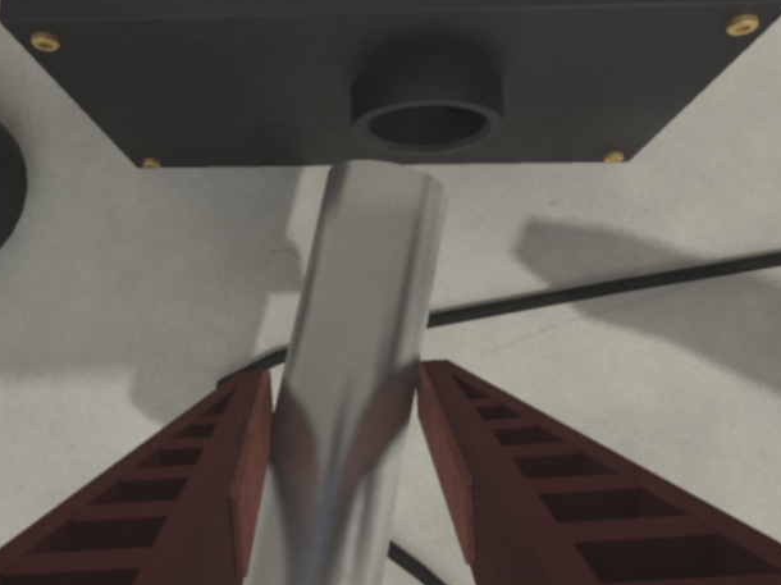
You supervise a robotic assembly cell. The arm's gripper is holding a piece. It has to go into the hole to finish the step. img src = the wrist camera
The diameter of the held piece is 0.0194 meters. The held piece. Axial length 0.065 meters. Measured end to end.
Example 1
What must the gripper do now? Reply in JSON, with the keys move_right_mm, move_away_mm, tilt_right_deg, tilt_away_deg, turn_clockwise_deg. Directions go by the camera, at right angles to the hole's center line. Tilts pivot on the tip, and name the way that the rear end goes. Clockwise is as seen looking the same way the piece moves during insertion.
{"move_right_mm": 6.7, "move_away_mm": 14.8, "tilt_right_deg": 11, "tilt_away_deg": 4, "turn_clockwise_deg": 0}

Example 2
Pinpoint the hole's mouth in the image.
(426, 130)

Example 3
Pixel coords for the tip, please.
(387, 185)

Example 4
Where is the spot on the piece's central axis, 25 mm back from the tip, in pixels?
(356, 340)

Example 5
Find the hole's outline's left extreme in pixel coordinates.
(368, 132)

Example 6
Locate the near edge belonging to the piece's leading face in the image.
(386, 161)

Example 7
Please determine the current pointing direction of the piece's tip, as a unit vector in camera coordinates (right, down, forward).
[0.21, -0.93, 0.30]

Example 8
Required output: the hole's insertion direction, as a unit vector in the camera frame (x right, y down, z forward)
[0.01, -0.97, 0.26]

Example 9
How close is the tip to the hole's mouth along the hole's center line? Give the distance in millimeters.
15 mm

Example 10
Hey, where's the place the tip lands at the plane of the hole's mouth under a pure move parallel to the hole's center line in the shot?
(386, 99)

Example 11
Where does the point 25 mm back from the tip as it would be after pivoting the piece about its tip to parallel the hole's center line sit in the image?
(390, 345)
